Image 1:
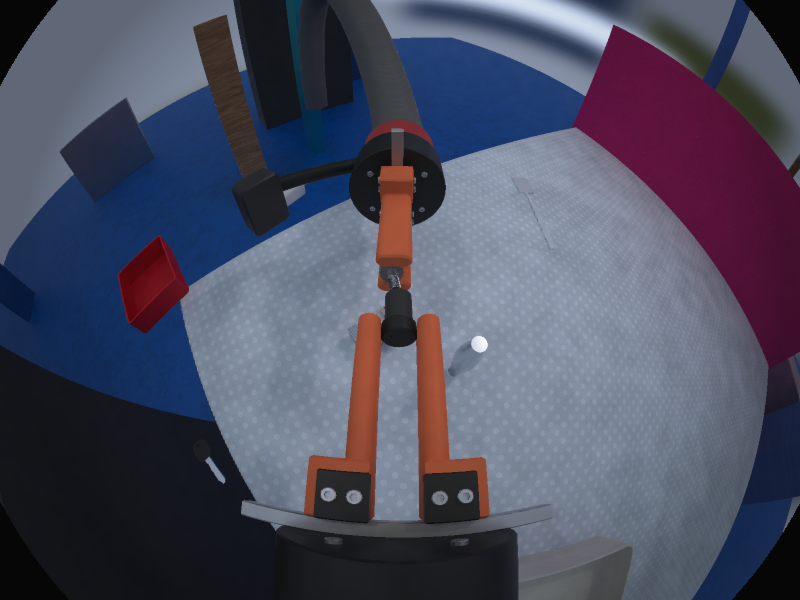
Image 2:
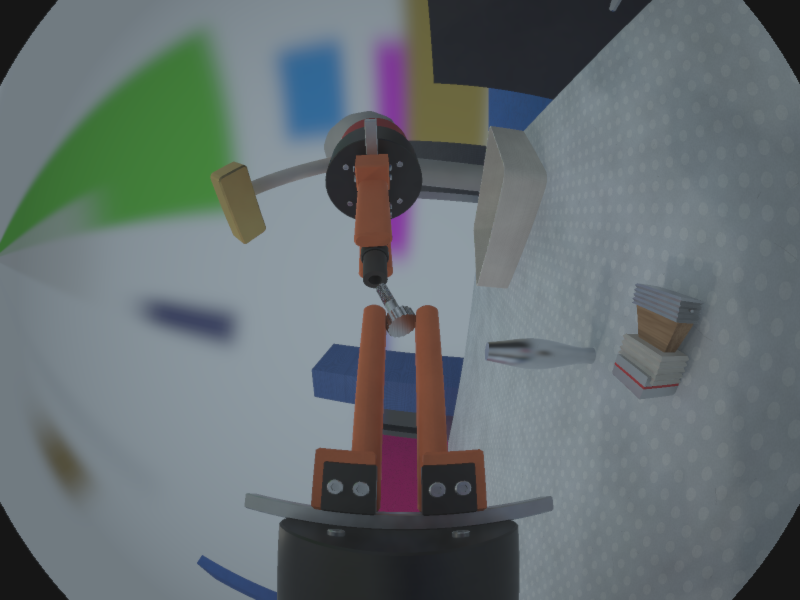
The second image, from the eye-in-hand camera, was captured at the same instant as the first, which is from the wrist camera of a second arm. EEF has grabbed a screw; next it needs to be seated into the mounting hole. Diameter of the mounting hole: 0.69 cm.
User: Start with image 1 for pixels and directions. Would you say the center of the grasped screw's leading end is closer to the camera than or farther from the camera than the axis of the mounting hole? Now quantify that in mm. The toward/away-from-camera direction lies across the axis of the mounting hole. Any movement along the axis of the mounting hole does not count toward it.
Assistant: 3.0 mm farther
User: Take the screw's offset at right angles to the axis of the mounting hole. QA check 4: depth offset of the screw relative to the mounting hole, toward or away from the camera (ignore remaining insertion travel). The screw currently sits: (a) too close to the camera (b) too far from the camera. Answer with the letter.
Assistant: b
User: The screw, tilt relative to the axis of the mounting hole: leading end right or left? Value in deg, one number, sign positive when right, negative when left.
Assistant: 6
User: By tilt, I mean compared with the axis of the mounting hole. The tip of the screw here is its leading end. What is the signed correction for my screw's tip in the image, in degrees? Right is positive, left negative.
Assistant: -6°
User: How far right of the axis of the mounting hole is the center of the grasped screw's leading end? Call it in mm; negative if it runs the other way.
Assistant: -1.1
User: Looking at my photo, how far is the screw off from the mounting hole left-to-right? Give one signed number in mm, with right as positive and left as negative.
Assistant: -1.1 mm
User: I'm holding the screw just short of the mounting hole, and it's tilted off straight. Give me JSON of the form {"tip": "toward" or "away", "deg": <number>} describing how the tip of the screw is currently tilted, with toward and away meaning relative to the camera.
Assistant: {"tip": "toward", "deg": 19}
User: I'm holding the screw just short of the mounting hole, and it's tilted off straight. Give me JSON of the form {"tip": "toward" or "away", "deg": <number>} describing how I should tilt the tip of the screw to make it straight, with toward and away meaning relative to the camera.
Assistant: {"tip": "away", "deg": 19}
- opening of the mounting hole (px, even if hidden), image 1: (398, 297)
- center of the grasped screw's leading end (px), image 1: (396, 290)
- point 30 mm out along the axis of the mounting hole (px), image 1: (397, 256)
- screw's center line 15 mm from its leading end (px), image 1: (393, 277)
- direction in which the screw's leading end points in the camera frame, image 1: [0.13, 0.50, -0.86]
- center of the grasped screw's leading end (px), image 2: (381, 287)
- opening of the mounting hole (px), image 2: (375, 279)
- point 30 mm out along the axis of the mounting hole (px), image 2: (376, 328)
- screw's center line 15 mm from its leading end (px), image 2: (392, 307)
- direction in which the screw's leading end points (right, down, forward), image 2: [-0.39, -0.62, 0.68]
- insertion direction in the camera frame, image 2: [-0.08, -0.75, 0.65]
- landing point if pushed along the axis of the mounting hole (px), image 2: (380, 278)
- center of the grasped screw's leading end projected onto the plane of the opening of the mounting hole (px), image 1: (396, 301)
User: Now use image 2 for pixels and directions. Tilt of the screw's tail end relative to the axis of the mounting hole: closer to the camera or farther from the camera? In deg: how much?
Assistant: 7° closer
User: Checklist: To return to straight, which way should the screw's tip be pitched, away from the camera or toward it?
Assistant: The tip should be pitched 7° toward the camera.
